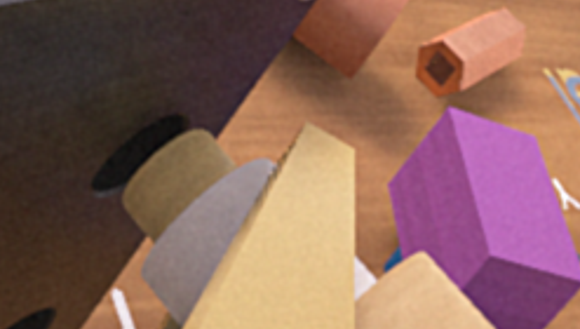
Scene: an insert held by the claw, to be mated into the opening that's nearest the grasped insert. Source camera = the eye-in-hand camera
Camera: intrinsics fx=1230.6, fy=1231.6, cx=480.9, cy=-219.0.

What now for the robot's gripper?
Swing the insert's back end 2° left, pivoting on its tip. Shift the insert 1.2 mm left and 1.2 mm closer to the camera. Then push it straight in.
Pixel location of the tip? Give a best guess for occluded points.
x=165, y=167
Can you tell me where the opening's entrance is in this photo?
x=141, y=155
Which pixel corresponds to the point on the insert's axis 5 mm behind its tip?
x=193, y=201
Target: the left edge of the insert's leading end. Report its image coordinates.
x=124, y=202
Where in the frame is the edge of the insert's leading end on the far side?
x=173, y=178
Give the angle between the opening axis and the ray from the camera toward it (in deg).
70°
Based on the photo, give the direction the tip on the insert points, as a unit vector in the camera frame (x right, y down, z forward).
[-0.70, -0.62, 0.35]
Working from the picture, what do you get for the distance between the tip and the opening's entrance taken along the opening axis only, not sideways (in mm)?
2.3 mm
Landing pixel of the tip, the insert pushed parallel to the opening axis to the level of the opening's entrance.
x=152, y=150
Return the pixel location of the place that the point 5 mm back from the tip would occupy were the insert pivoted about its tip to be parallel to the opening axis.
x=192, y=202
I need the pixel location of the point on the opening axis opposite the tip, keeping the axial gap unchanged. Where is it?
x=153, y=171
